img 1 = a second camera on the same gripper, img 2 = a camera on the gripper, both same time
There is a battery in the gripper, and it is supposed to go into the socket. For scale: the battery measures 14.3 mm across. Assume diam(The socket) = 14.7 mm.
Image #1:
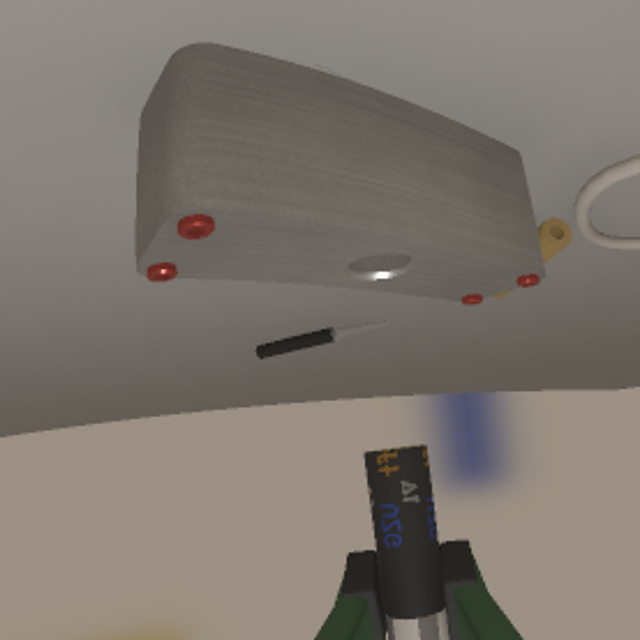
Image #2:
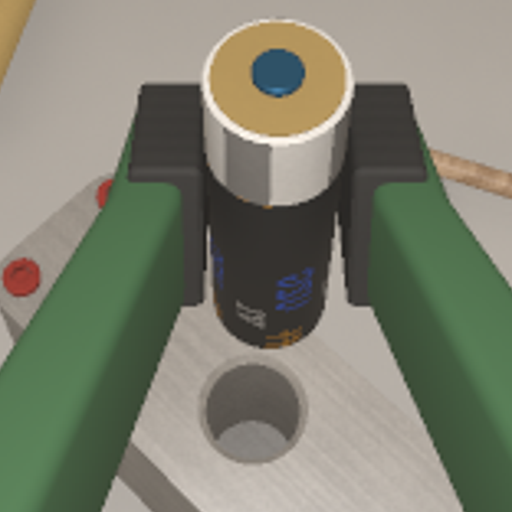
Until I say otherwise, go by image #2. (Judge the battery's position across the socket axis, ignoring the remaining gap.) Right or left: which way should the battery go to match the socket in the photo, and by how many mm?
Left, 1.9 mm
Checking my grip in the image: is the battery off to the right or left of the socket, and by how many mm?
Right, 1.9 mm
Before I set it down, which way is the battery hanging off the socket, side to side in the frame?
Right
